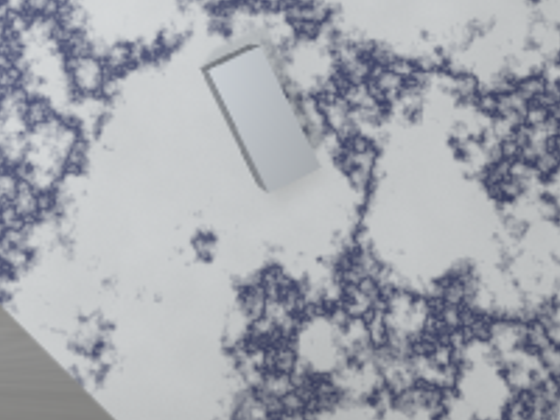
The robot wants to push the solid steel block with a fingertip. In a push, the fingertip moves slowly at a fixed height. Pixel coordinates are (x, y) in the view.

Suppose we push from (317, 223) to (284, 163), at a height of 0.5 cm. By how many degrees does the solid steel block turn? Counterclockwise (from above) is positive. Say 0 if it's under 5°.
0
